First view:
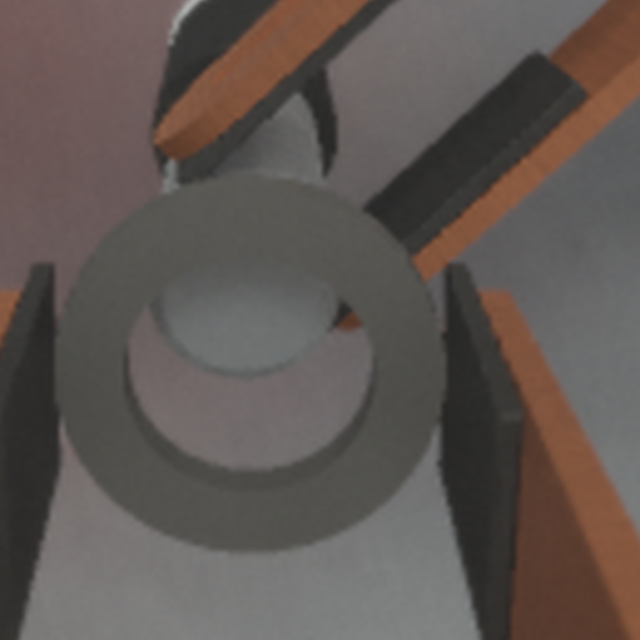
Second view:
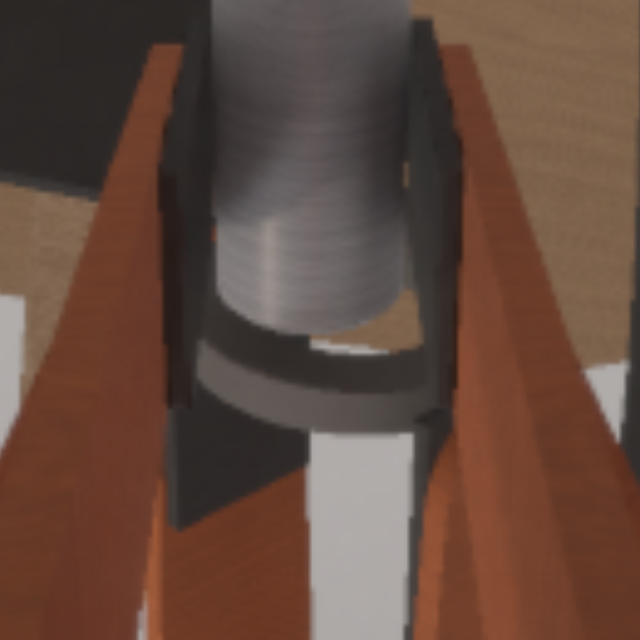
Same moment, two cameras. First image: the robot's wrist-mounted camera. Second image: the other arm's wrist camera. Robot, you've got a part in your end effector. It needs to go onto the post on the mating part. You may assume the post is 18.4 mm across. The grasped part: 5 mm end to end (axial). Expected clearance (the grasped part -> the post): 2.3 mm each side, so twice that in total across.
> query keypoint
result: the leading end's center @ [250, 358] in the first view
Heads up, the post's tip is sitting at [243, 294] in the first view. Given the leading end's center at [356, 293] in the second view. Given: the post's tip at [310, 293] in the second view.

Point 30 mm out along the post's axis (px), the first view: [242, 421]
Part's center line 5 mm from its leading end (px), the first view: [249, 377]
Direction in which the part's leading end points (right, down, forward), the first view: [0.03, -0.16, 0.99]
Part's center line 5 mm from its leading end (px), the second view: [353, 334]
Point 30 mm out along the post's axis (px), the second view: [308, 528]
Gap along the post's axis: 2.0 mm
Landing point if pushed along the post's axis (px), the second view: [356, 276]
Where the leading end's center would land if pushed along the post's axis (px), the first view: [250, 351]

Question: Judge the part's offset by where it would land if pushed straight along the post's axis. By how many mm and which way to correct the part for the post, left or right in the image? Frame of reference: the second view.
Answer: 4.6 mm left

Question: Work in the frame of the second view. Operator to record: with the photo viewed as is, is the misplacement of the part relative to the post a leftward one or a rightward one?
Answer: Rightward

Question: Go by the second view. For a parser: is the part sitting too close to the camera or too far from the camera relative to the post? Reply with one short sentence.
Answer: It is too far from the camera.

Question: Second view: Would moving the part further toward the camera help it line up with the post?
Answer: Yes

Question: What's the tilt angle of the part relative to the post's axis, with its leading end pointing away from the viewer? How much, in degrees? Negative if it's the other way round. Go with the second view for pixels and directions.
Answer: 0

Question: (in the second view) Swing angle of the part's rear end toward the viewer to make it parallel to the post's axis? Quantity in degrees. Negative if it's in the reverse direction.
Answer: 0
